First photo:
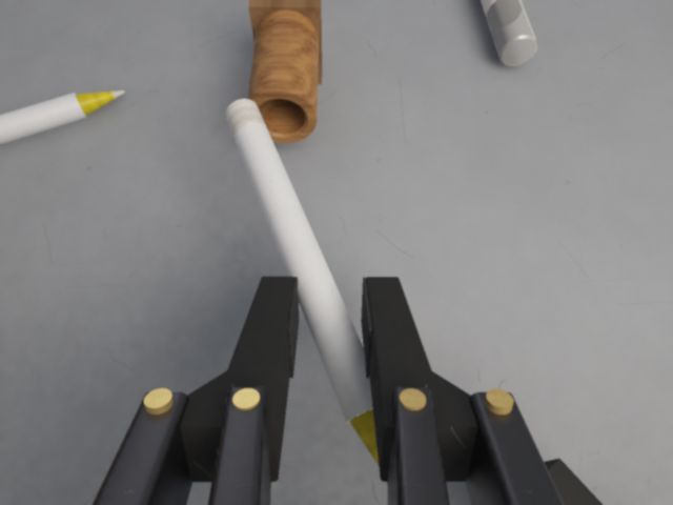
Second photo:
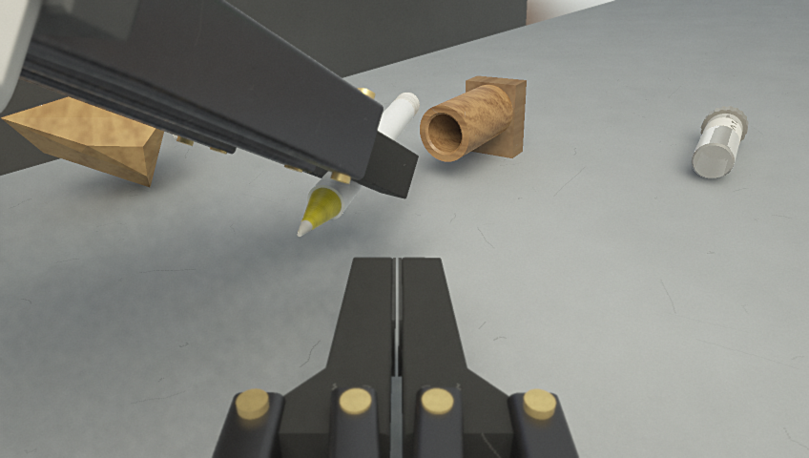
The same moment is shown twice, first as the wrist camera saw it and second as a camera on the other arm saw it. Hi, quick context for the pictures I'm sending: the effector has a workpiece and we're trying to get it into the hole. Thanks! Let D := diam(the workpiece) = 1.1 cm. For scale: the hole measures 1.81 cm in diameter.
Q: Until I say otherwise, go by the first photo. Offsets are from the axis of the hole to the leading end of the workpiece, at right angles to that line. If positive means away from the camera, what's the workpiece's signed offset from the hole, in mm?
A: -12.7 mm
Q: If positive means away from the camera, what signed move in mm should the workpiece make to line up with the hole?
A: +12.7 mm
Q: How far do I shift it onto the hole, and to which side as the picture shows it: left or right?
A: 14.3 mm to the right
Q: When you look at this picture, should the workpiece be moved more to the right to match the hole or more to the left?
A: right
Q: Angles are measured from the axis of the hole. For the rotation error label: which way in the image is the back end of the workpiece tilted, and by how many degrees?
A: Right, 22°
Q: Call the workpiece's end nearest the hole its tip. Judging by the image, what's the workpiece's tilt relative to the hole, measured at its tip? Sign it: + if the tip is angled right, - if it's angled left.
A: -22°
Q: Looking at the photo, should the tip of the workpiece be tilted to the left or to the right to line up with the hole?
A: To the right.
